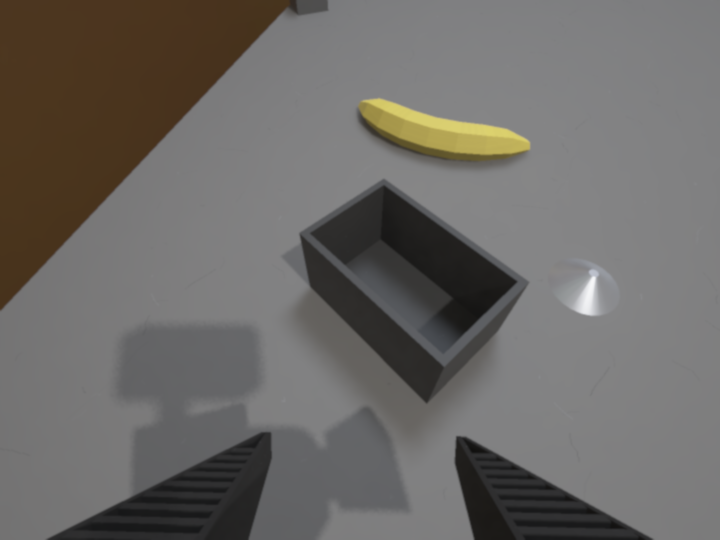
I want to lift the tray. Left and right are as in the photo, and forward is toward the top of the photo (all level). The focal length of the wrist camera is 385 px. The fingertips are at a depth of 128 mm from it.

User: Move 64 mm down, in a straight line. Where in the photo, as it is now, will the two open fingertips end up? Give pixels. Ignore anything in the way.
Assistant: (297, 473) and (427, 476)

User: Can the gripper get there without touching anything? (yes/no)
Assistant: yes
